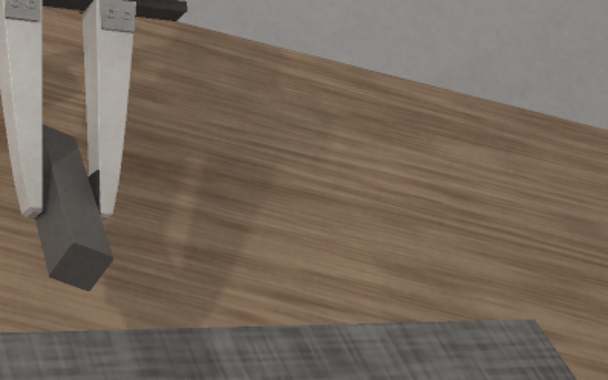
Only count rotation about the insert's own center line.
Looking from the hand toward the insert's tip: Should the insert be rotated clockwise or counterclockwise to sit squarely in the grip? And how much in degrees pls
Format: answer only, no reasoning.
17° clockwise
